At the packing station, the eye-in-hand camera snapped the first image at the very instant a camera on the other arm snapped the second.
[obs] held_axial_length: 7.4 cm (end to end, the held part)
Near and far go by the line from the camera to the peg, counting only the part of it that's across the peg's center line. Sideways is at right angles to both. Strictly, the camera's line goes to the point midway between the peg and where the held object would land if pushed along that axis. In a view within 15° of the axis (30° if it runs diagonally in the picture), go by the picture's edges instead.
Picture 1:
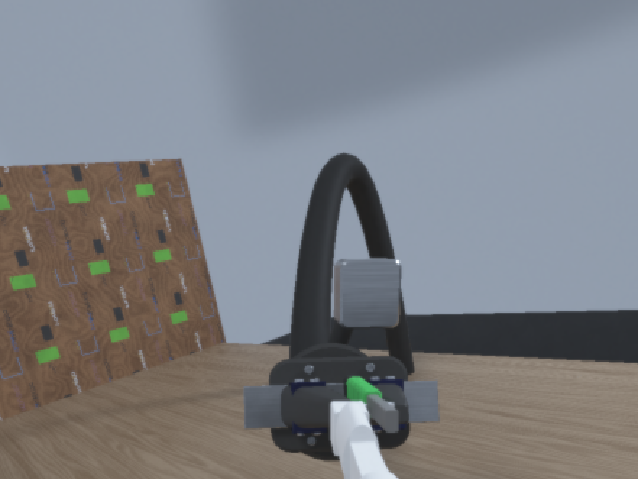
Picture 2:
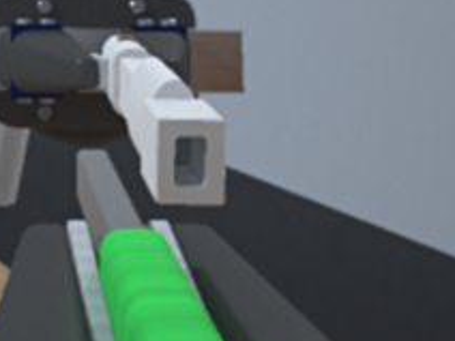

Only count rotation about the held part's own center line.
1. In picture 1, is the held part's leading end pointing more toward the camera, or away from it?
away

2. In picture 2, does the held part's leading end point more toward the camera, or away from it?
toward

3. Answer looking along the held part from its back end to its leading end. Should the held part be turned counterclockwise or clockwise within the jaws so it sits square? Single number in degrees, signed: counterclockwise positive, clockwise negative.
0
